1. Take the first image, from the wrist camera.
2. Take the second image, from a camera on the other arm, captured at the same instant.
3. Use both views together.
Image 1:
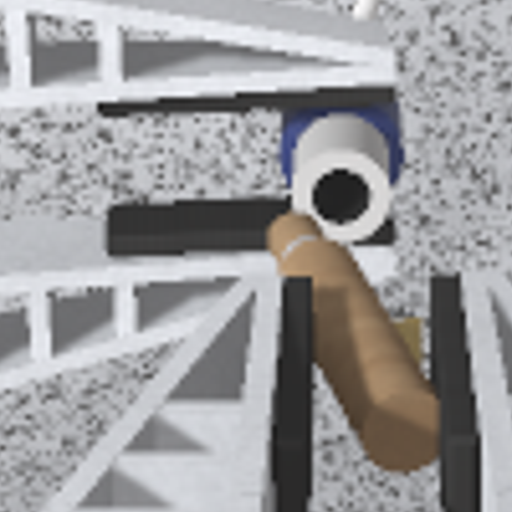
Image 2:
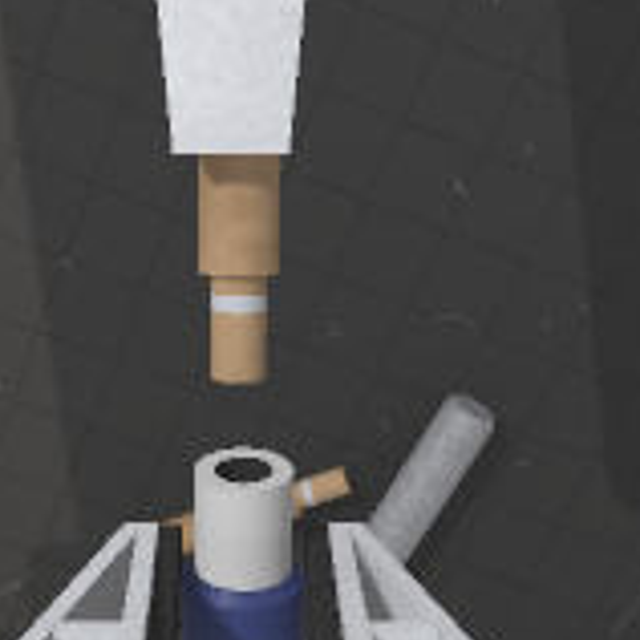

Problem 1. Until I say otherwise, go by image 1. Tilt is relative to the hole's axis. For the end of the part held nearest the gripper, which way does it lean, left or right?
right
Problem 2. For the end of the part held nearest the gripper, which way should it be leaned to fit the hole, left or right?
left
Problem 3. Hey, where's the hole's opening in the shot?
(341, 196)
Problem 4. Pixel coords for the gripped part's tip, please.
(293, 236)
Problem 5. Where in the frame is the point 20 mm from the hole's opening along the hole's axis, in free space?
(340, 279)
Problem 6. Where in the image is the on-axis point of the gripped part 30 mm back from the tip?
(375, 378)
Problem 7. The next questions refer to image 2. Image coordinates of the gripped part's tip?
(238, 378)
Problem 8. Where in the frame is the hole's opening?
(243, 469)
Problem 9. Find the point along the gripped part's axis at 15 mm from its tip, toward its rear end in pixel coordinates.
(239, 208)
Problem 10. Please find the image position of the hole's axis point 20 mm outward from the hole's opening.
(244, 269)
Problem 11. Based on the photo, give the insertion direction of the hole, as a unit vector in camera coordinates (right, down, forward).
[0.00, 0.89, 0.46]
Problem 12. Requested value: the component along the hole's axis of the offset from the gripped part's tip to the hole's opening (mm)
11 mm
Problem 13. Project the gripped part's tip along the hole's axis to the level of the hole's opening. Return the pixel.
(238, 490)
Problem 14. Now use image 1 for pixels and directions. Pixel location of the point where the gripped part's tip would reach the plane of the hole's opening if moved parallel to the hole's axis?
(296, 192)
